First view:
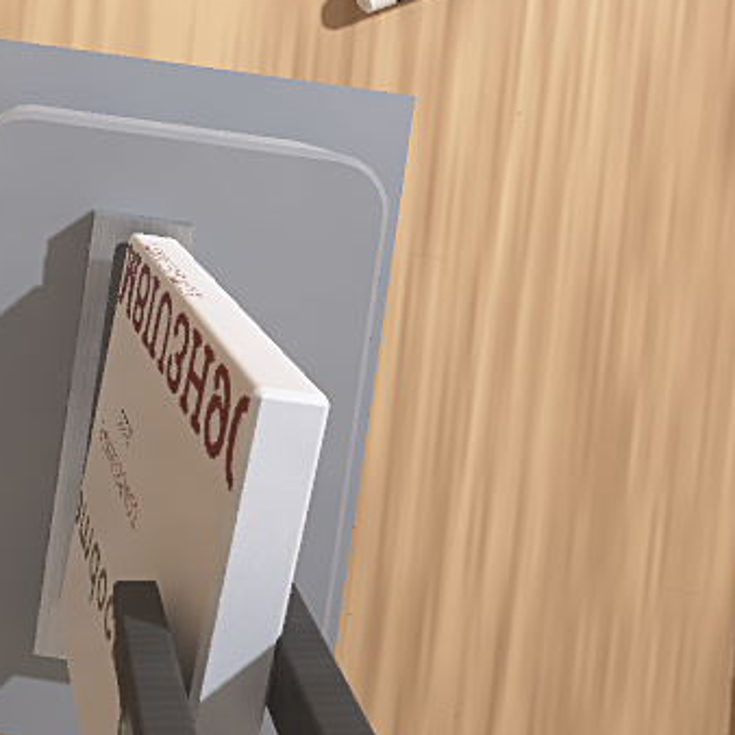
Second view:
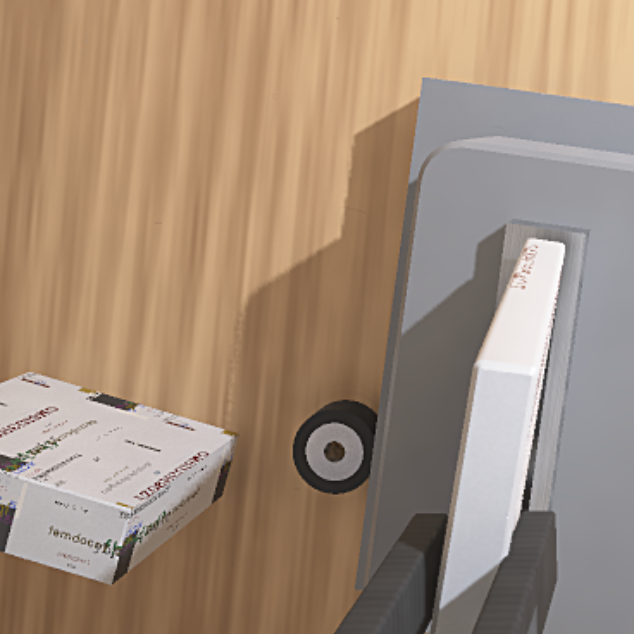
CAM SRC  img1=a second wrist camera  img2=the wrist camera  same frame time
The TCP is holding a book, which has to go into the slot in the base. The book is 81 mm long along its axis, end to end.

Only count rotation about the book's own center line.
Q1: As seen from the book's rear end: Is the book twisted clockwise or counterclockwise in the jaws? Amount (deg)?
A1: Clockwise, 12°
